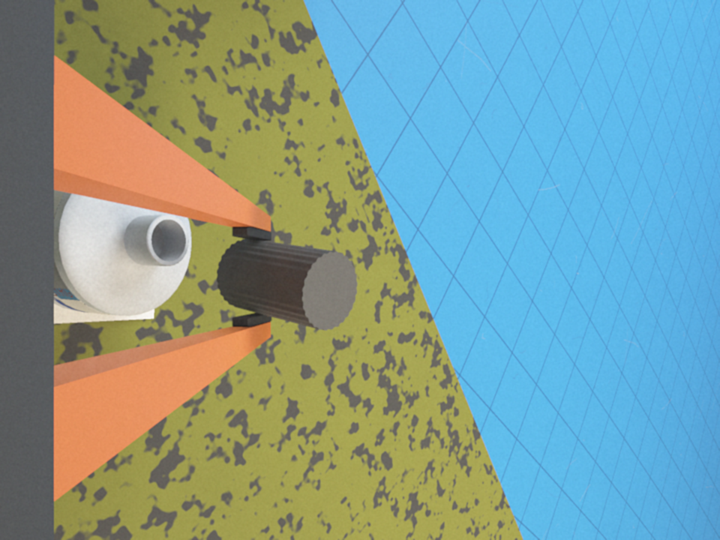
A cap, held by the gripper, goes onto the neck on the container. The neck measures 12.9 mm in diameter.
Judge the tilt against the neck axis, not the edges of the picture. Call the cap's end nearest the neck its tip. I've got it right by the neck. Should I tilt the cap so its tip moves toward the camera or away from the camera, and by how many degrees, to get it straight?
Tip toward the camera, 6.3°
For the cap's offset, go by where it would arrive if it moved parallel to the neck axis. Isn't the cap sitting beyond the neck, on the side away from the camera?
Yes
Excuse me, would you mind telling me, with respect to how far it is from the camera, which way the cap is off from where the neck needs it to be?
Too far from the camera
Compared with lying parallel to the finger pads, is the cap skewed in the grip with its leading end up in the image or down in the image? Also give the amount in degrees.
up, 7.9 deg
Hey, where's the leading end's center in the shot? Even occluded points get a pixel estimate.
(245, 273)
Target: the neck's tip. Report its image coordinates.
(169, 240)
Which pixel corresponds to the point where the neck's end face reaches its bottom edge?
(168, 266)
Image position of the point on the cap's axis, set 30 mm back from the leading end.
(325, 289)
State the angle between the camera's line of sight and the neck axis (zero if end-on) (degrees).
38.6 deg
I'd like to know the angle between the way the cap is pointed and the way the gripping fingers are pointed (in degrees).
57.8 deg
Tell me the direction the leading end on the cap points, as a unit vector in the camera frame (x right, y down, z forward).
[-0.76, -0.13, 0.64]
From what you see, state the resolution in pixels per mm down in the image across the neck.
4.0
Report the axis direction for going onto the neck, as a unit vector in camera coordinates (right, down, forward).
[-0.83, -0.02, 0.56]
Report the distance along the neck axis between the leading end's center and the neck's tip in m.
0.007 m
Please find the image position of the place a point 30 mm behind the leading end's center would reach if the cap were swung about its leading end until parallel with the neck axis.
(335, 276)
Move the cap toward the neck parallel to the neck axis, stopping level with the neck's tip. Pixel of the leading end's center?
(226, 272)
